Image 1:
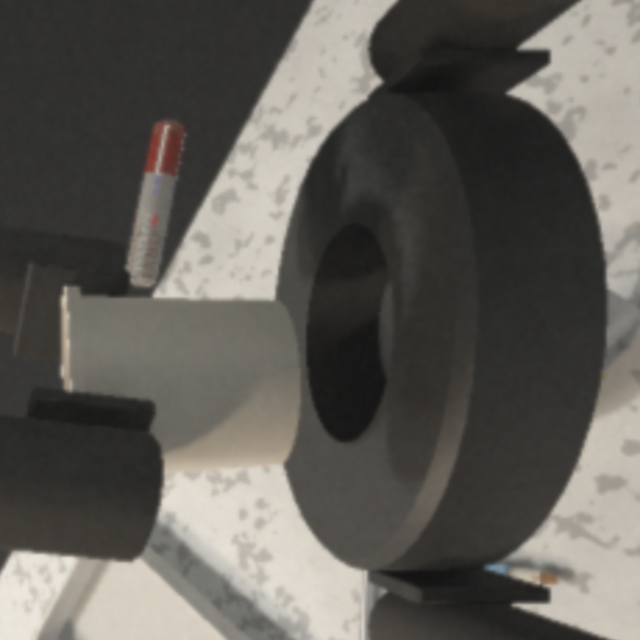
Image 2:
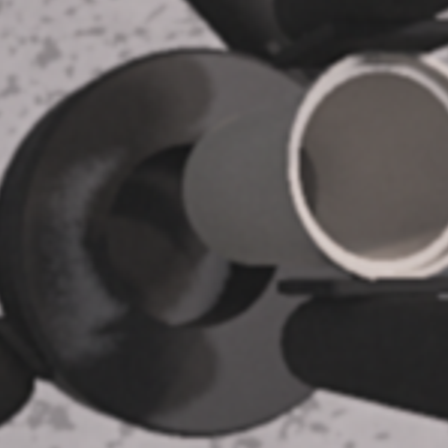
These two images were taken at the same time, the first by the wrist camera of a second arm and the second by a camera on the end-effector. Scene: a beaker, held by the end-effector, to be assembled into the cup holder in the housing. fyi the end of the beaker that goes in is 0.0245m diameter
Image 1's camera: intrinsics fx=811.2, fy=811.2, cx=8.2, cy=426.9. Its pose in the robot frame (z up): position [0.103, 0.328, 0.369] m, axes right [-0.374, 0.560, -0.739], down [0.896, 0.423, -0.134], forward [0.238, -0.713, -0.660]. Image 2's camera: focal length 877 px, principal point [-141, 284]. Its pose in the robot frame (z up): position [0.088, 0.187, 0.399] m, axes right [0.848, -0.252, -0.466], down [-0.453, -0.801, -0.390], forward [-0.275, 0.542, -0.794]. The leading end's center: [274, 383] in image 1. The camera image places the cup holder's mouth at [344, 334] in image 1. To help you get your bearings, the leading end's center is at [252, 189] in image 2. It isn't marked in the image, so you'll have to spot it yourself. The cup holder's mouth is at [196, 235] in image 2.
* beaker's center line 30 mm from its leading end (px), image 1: [72, 388]
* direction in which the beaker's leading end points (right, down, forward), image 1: [1.00, -0.03, -0.04]
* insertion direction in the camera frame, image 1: [1.00, 0.00, -0.01]
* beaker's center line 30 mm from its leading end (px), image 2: [390, 165]
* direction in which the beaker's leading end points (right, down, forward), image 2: [-0.16, 0.00, 0.99]
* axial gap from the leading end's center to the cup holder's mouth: 11.4 mm
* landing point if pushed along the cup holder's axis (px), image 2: [215, 196]
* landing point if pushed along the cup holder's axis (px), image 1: [350, 383]
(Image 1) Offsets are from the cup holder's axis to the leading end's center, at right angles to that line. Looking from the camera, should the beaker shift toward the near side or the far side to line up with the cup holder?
Far side
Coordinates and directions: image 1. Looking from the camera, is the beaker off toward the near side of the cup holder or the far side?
Near side
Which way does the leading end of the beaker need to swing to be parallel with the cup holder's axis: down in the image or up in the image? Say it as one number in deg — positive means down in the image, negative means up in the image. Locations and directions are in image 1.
+2
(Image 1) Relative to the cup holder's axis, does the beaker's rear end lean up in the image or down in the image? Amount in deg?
down, 2°
